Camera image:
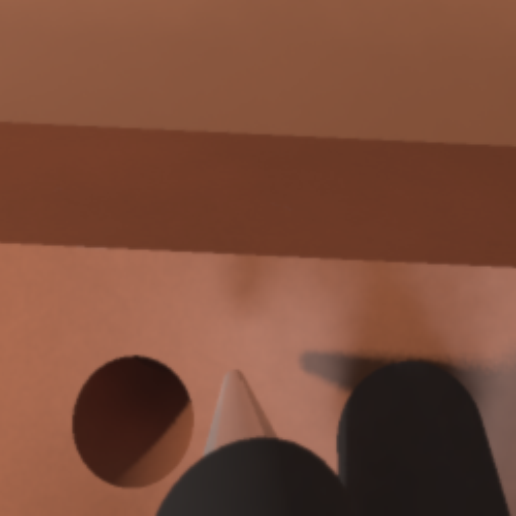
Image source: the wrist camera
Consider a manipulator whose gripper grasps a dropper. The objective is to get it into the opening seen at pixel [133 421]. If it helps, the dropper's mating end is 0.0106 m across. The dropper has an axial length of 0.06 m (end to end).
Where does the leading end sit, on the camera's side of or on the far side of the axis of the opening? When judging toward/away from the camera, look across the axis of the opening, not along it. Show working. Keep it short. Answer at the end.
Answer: Leading end at [234, 381], opening at [133, 421]
Gap along the axis ≈ 7.6 mm
Pushed straight in, it lands at [241, 338]
Its miss has a component of 109.9 px towards the camera
Scale that way ≈ 9.99 px/mm
Offset = 109.9 / 9.99 = 11.0 mm
So: Camera's side
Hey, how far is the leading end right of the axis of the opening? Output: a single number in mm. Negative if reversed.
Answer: 9.0
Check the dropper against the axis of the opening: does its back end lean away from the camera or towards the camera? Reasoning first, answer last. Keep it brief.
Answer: Leading end at [234, 381]
10 mm back along its center line: [240, 447]
If it were straight, that would be at [222, 449]
The difference has a component of 6.8 px towards the camera
At about 12.41 px/mm, that's 6.8 / 12.41 = 0.5 mm
Its back end leans asin(0.5 / 10) = 3° that way, so its leading end points away from the camera
So: Towards
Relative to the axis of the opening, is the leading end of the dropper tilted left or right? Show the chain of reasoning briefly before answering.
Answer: Leading end at [234, 381]
10 mm back along its center line: [240, 447]
If it were straight, that would be at [222, 449]
The difference has a component of 17.7 px right
At about 11.38 px/mm, that's 17.7 / 11.38 = 1.6 mm
Its back end leans asin(1.6 / 10) = 9° that way, so its leading end points left
So: Left
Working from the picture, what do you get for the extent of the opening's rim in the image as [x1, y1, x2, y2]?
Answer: [72, 355, 193, 488]
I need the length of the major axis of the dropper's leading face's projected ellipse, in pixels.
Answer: 24 px
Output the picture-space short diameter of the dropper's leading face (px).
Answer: 21 px
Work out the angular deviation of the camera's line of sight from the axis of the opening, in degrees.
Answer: 32°
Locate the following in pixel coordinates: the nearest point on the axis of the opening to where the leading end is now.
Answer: [115, 471]
